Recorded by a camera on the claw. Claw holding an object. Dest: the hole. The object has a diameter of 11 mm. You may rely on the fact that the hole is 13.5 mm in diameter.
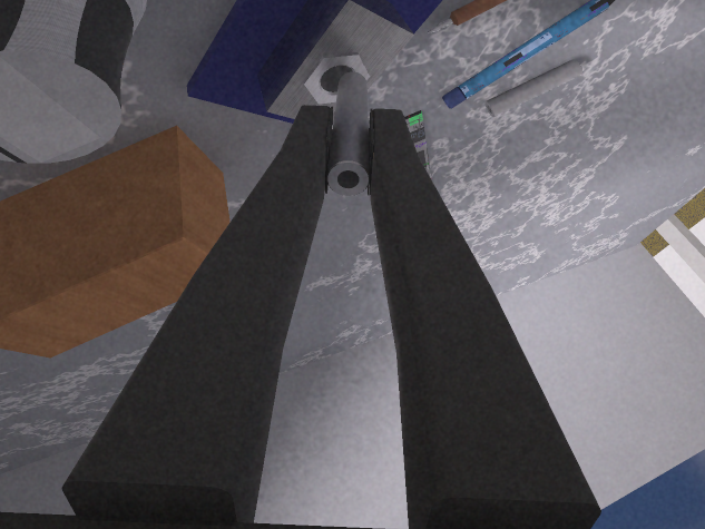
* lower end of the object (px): (352, 85)
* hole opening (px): (337, 80)
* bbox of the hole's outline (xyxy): [321, 66, 354, 93]
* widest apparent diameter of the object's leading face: 29 px
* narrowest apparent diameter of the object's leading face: 26 px
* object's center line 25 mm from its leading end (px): (351, 116)
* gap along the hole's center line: 4 mm
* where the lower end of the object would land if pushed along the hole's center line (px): (349, 79)
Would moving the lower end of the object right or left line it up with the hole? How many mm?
4 mm left
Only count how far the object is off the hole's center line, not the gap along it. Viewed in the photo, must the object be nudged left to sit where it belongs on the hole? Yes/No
Yes
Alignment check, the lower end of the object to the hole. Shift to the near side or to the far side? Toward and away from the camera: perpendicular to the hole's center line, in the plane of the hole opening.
near side
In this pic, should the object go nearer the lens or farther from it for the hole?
Nearer
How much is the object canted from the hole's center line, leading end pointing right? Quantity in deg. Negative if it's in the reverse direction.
11.7
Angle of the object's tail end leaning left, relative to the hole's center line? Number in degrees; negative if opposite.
11.7
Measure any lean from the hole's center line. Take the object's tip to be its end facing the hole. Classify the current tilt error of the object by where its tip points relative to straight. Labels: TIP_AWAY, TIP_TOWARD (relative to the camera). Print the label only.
TIP_AWAY
